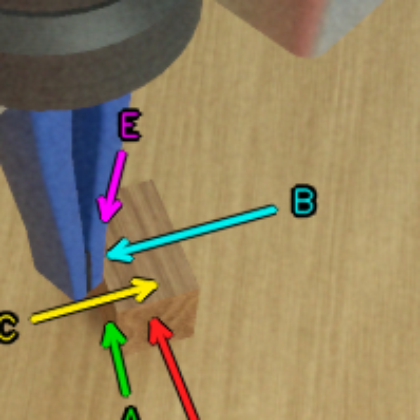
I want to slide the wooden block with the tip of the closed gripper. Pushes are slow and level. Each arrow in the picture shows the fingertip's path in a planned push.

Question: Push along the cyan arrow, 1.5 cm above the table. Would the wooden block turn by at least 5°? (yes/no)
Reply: yes

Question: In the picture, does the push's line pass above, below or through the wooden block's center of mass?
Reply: Above it

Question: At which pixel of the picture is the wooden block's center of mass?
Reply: (134, 269)

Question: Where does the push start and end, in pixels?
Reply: From (273, 209) to (110, 254)
